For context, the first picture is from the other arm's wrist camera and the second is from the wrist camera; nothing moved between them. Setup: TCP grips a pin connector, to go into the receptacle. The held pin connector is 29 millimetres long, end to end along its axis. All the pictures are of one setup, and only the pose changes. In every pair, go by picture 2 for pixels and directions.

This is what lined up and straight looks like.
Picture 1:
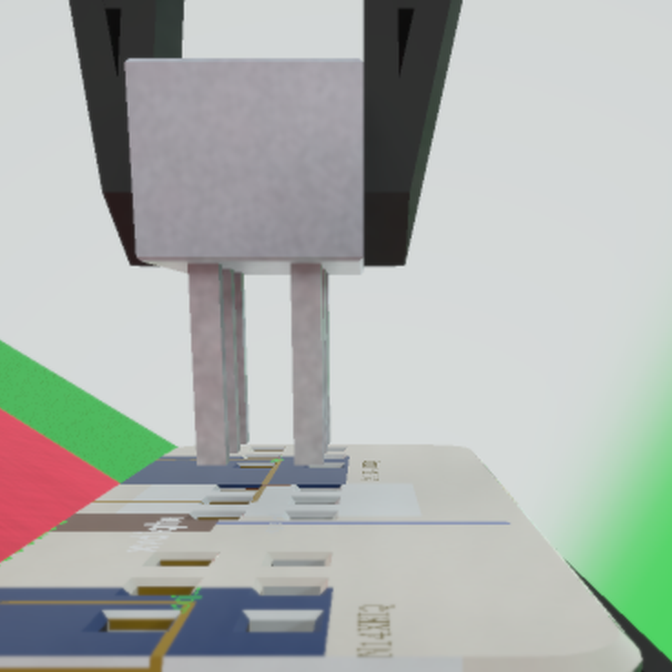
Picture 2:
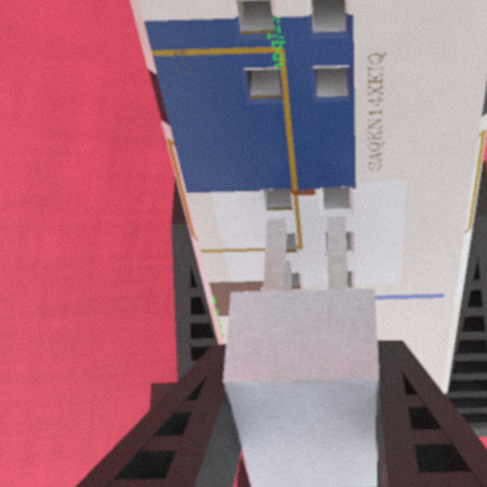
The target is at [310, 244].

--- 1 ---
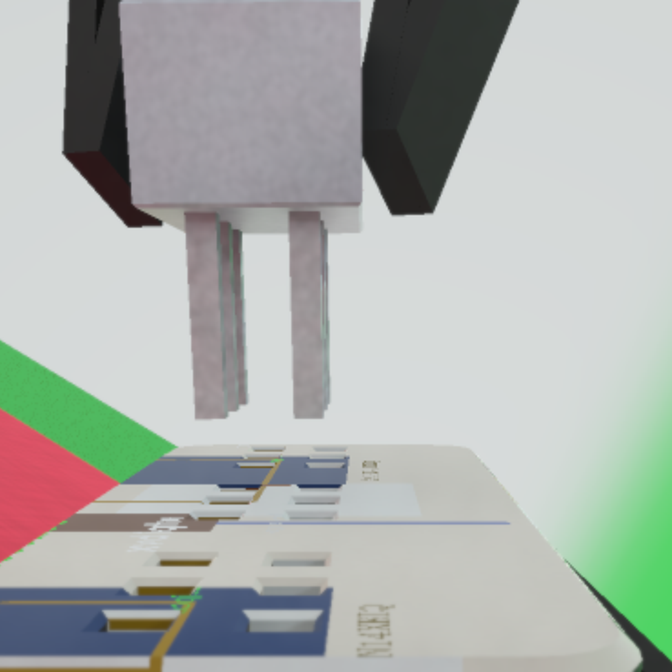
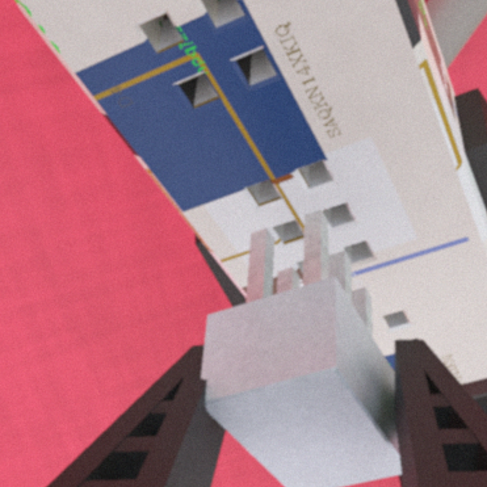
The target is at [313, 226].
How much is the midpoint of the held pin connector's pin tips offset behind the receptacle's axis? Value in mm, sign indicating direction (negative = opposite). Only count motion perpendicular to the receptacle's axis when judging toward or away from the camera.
+0.1
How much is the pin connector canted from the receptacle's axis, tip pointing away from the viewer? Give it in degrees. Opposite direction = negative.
0
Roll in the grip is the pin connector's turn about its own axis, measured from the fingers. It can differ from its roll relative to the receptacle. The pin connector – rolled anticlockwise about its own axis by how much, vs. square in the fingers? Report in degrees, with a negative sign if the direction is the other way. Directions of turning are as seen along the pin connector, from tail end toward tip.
+21

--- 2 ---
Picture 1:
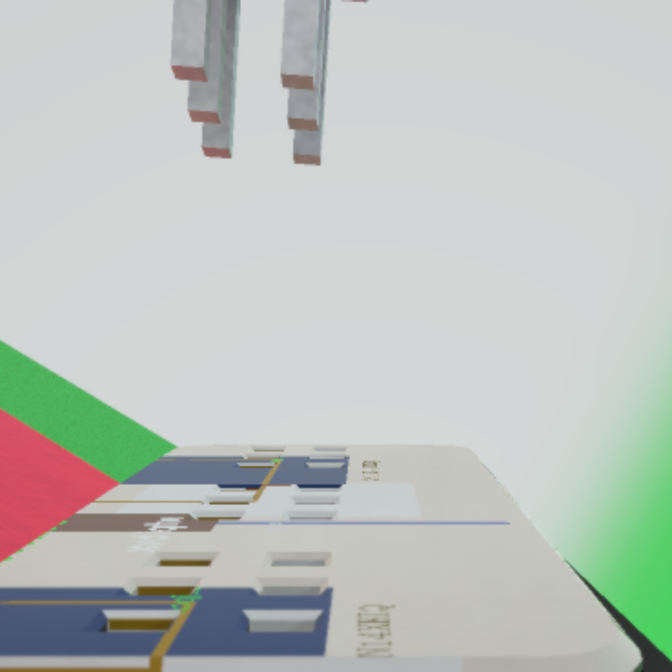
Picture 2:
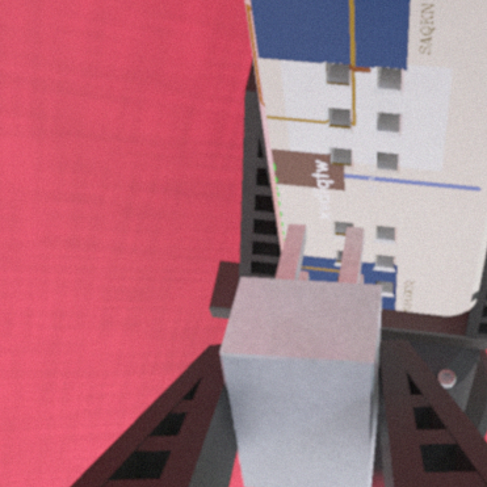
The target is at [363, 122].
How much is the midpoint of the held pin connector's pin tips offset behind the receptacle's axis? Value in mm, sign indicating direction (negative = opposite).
+1.9
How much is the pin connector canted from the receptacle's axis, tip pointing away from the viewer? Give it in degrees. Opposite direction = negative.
+12
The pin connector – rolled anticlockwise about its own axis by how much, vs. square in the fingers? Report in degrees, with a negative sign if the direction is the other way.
-1

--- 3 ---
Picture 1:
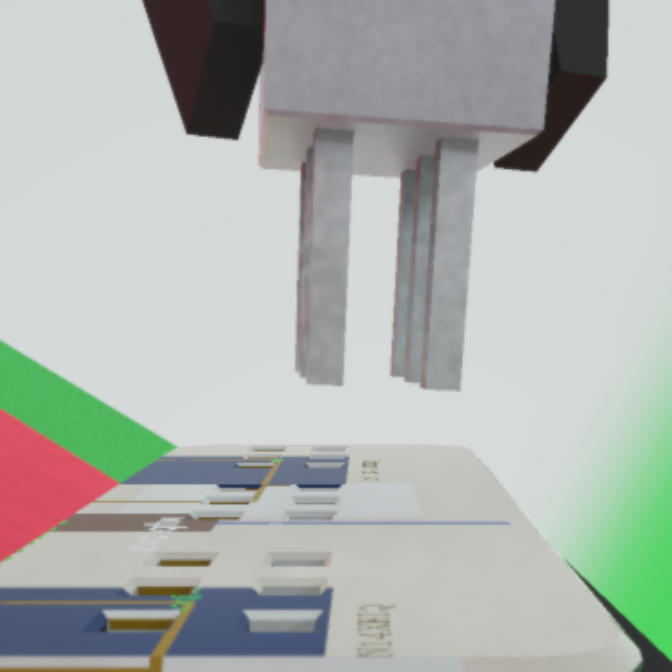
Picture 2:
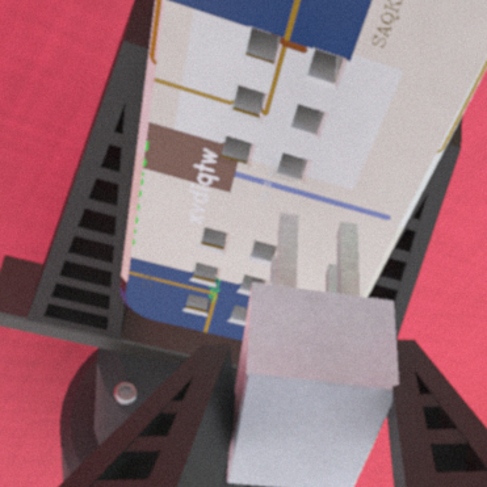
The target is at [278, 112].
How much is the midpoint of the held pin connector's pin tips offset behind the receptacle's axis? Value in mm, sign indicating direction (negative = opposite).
+15.9
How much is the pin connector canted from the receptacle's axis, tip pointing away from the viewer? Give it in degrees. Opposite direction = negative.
-1
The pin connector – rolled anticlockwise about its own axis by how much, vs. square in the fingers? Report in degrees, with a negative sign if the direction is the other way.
-13

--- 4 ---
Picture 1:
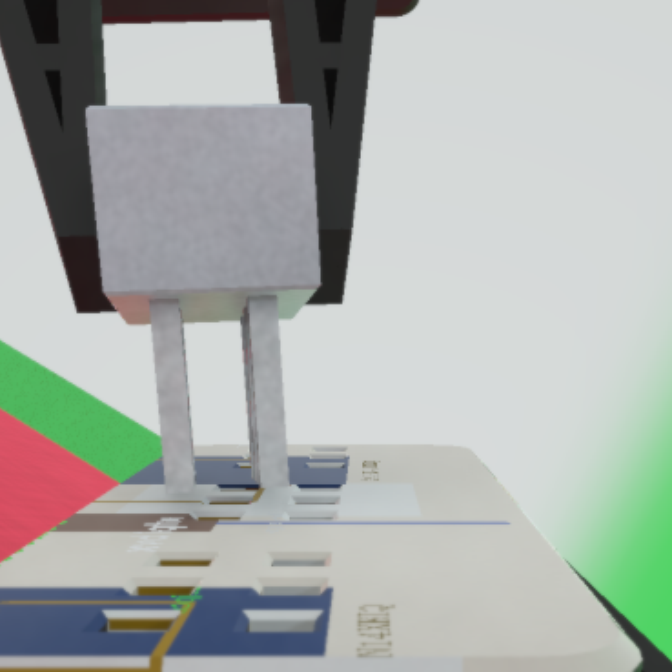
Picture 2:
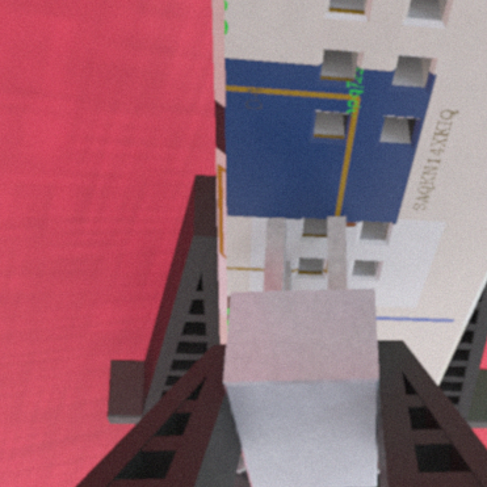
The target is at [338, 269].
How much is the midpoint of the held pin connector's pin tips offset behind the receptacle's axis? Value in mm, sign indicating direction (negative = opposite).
-2.4
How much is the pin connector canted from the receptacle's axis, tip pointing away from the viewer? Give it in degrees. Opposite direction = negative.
+5
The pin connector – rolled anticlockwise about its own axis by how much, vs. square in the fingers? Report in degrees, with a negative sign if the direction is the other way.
0

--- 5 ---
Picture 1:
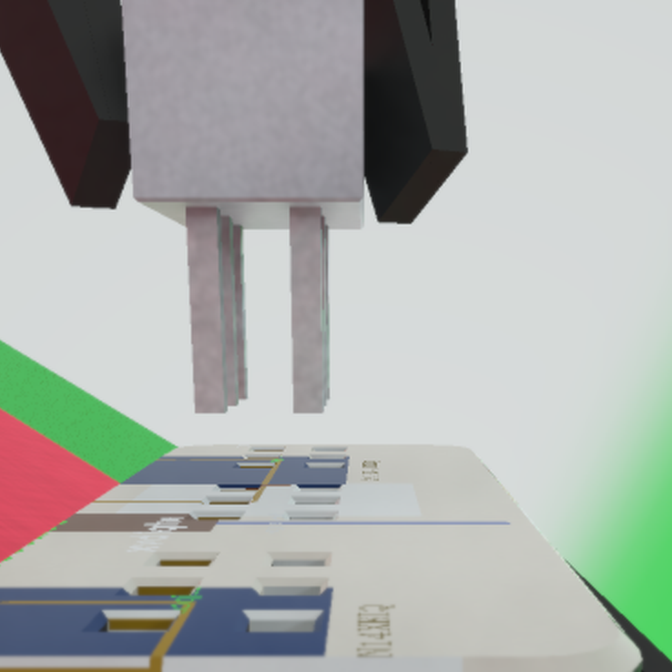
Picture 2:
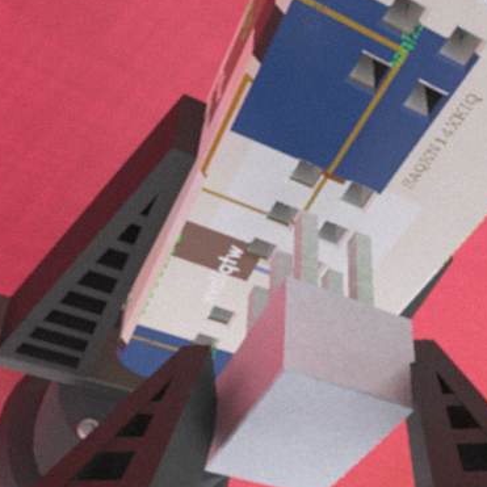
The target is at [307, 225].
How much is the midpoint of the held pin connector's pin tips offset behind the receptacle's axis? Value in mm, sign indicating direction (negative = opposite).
-0.2
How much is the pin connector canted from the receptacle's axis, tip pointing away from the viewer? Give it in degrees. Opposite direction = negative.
0
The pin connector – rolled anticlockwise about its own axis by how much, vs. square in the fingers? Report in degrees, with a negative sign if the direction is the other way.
-30
